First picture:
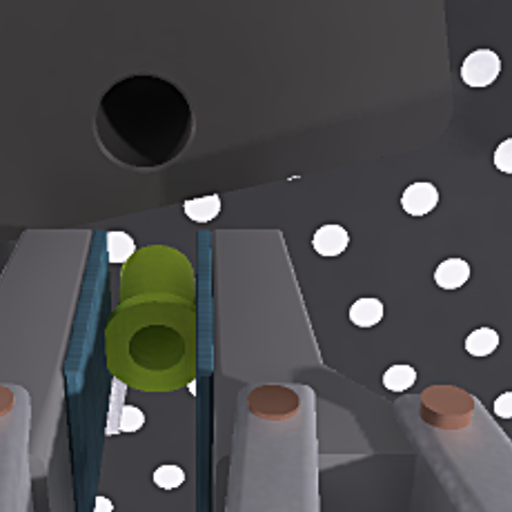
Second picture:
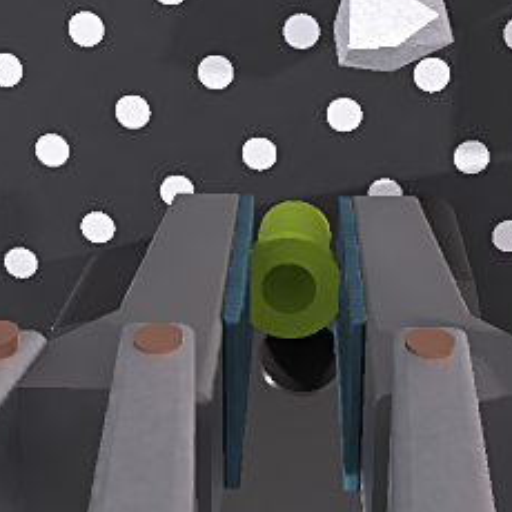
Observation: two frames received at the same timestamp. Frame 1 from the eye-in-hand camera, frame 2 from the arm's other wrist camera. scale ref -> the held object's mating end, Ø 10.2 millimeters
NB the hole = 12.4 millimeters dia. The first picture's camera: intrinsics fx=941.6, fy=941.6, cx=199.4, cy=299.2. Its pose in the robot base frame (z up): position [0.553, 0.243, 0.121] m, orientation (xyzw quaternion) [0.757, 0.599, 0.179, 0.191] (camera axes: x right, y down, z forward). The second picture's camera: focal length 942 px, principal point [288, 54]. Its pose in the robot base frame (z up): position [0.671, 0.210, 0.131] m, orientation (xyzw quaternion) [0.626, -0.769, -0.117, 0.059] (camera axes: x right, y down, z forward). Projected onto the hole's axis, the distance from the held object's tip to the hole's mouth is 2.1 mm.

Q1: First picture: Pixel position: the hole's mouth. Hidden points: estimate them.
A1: [144, 123]
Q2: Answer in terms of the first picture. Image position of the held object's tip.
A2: [157, 277]
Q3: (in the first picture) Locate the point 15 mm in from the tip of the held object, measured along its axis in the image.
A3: [157, 338]
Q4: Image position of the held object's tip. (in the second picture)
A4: [294, 234]
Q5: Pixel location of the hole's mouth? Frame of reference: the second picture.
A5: [301, 358]
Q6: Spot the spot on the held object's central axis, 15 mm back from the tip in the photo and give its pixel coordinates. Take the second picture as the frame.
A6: [289, 281]
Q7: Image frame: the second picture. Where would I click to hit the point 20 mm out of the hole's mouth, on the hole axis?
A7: [295, 444]
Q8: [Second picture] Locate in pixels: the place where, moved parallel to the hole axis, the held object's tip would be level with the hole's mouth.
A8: [295, 227]
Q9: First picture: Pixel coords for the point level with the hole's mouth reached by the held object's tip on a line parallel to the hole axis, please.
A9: [157, 270]
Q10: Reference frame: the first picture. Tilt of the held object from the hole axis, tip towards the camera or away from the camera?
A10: towards
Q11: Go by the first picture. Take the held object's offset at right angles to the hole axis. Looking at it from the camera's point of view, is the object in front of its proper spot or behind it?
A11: behind
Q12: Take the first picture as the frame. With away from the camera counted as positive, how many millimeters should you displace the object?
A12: -21 mm
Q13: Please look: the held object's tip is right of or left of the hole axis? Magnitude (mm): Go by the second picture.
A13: left, 3 mm
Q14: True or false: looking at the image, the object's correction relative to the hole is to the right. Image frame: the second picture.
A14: True
